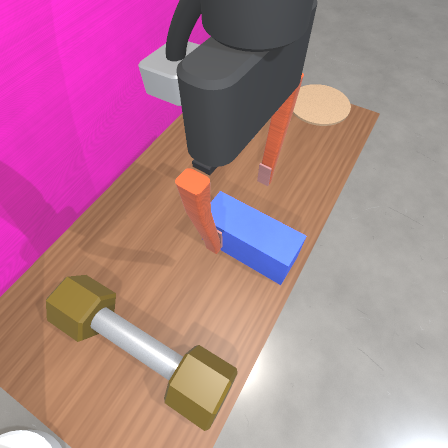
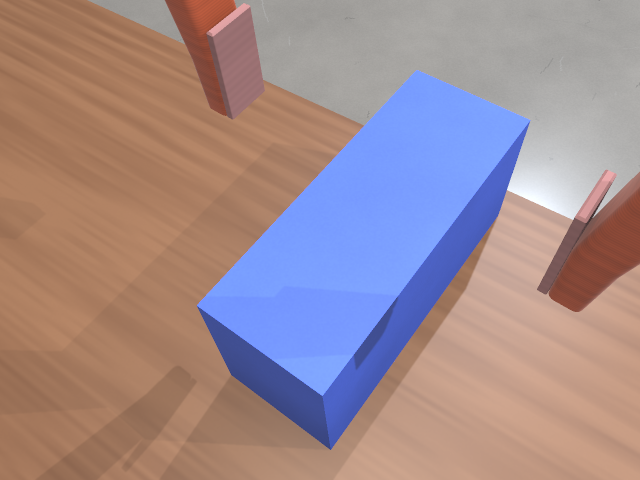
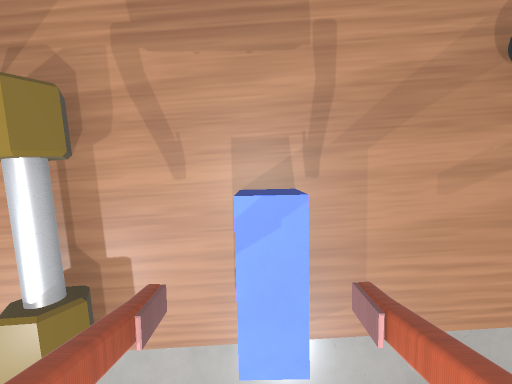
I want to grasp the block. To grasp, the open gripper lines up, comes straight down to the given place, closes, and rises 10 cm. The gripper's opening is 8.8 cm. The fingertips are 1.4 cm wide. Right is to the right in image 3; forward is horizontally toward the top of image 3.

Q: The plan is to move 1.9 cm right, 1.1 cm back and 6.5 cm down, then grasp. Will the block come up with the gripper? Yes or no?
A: Yes

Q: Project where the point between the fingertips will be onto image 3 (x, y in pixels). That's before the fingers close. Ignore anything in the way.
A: (284, 268)
